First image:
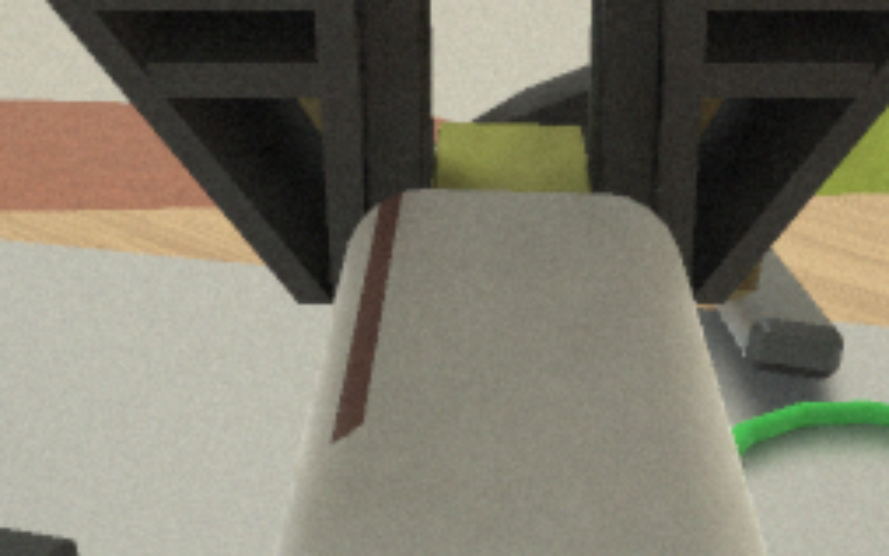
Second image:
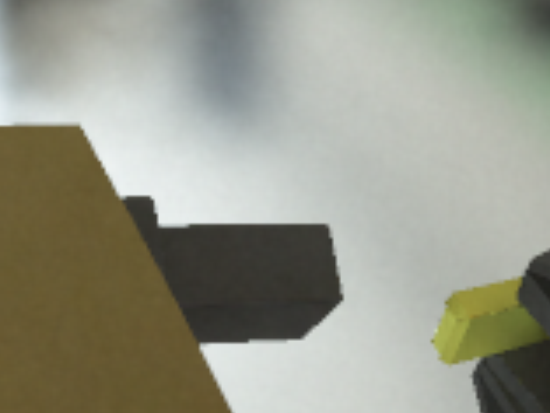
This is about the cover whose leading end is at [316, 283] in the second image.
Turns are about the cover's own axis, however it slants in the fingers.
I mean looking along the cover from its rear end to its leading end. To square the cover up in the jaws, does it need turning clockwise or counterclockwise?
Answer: counterclockwise

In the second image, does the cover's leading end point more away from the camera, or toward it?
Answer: away

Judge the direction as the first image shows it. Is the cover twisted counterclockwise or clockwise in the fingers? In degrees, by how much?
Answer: counterclockwise, 18 deg
